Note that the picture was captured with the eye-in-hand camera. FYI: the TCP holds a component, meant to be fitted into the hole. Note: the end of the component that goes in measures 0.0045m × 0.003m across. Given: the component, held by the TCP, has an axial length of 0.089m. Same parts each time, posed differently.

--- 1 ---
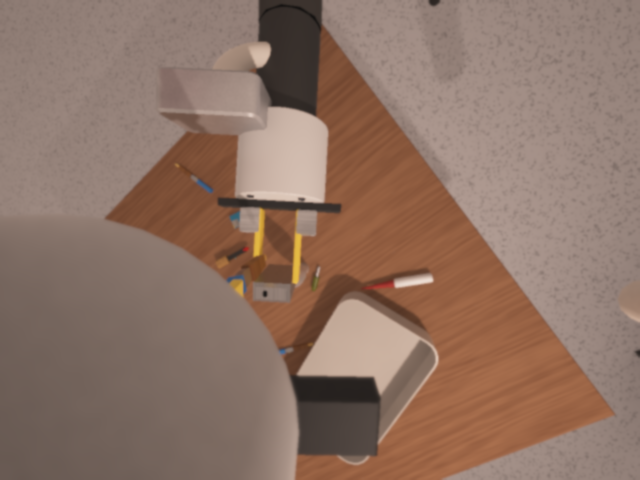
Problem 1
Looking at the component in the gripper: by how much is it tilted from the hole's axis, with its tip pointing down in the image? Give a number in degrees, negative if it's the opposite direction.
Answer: 0

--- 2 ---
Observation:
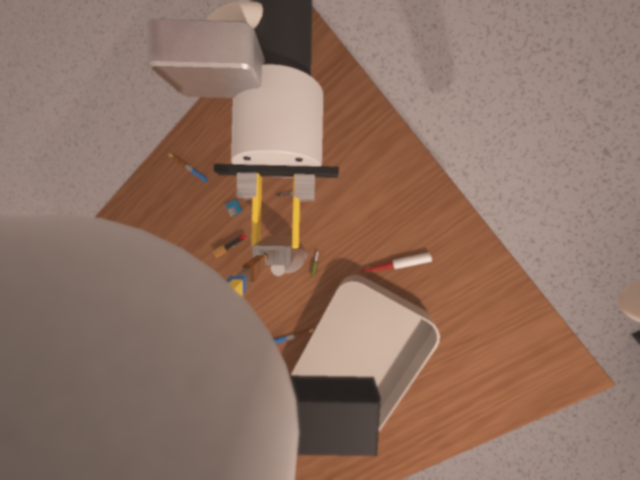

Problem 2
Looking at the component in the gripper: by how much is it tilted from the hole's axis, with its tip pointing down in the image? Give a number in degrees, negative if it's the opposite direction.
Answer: 0

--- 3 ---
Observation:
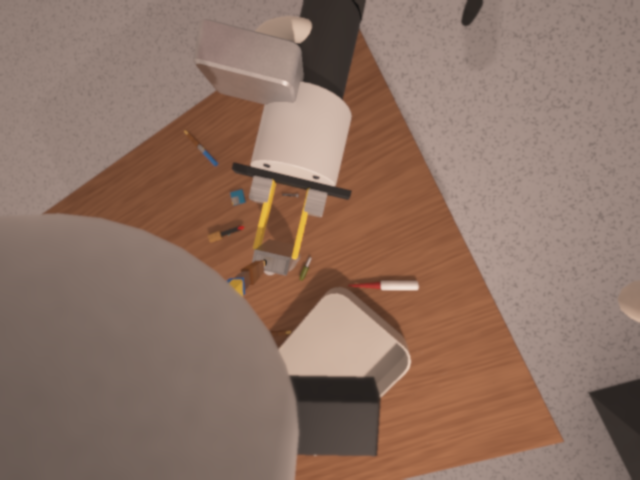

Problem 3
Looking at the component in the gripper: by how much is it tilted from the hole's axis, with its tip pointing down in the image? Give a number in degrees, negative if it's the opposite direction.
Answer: 3

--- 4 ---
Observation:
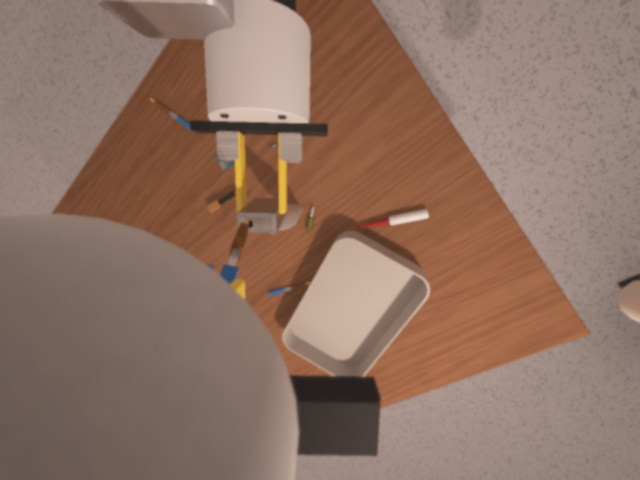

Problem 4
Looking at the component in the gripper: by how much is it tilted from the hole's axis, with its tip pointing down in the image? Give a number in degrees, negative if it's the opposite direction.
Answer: -7

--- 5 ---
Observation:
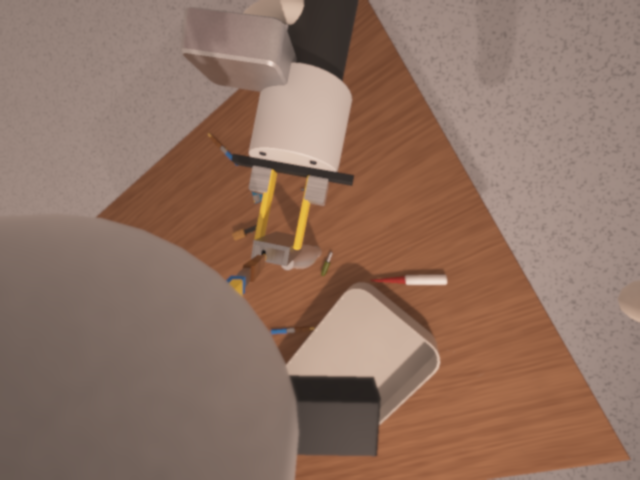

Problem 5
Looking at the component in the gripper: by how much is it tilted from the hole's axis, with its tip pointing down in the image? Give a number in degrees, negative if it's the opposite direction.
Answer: 0

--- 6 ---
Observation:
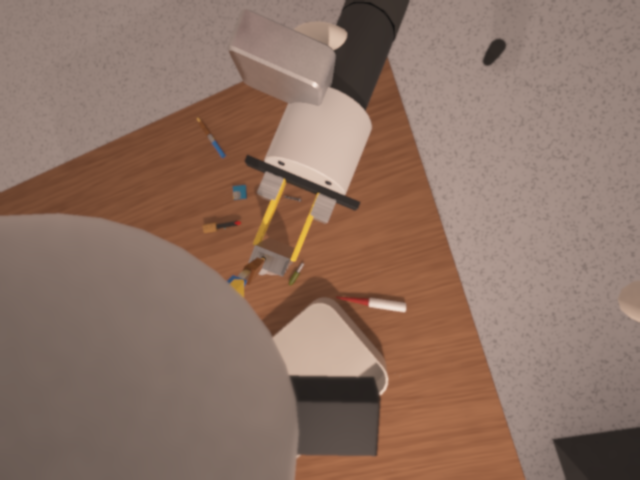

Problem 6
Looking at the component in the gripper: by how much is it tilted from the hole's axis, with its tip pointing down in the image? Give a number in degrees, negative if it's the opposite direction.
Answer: 0

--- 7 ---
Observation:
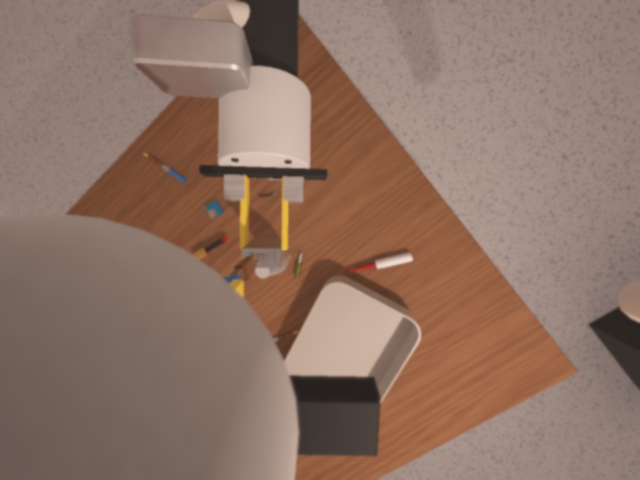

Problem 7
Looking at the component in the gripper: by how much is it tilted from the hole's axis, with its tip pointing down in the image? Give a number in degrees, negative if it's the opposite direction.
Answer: 0

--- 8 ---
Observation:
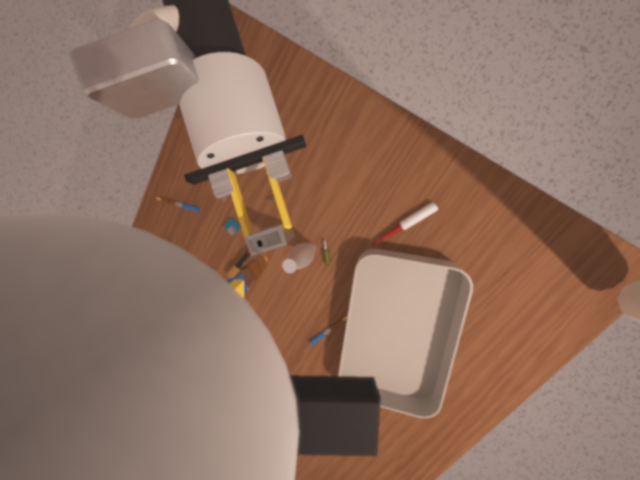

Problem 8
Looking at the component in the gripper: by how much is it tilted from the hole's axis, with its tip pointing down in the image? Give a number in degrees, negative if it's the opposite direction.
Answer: 0
